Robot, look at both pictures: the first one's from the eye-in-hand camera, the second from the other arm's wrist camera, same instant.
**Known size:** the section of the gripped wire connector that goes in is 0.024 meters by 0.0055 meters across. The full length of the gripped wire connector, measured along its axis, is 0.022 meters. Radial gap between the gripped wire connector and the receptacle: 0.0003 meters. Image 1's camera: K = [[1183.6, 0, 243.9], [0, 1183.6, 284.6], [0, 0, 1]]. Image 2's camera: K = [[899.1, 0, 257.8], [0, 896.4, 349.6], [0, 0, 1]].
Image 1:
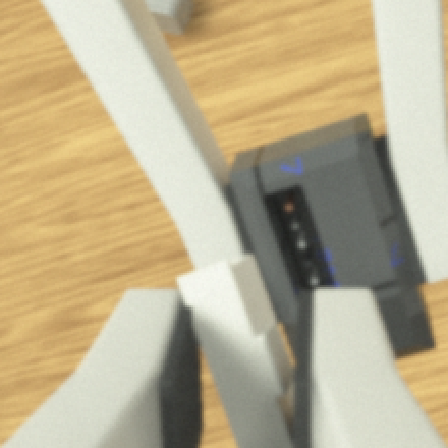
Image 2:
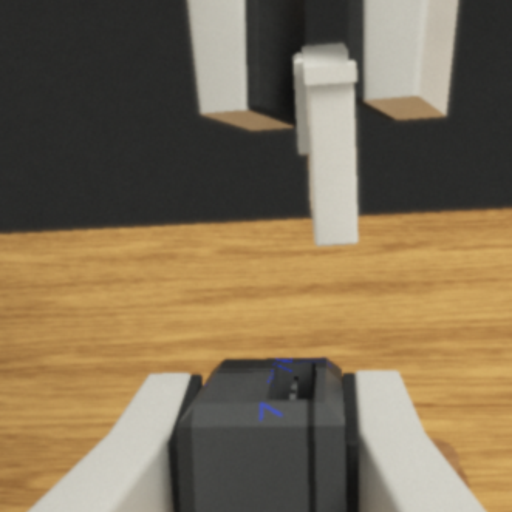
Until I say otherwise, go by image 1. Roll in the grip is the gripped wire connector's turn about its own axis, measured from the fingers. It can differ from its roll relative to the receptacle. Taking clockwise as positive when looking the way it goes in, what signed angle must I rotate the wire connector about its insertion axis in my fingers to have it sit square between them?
19°
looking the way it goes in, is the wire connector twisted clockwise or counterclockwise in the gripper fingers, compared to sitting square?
counterclockwise
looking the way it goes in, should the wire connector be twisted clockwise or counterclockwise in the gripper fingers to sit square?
clockwise
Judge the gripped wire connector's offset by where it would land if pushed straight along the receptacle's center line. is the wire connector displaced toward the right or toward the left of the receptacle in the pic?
toward the left
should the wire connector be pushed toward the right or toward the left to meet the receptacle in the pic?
toward the right
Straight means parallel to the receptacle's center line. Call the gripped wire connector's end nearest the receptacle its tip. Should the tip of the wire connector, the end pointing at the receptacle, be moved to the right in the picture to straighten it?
No
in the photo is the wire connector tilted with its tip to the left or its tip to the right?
right
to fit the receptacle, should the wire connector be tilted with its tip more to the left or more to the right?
left
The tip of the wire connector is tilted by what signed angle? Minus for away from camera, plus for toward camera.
-13°
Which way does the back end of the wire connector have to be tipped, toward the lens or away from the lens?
Away from the lens
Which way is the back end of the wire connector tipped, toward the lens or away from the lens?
Toward the lens
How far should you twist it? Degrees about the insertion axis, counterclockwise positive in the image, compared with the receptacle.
-2
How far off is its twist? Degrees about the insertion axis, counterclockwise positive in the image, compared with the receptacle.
+2
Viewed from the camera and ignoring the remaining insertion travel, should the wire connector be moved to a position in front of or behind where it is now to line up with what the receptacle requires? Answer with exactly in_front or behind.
in_front
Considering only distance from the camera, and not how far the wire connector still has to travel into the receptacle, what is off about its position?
It is too far from the camera
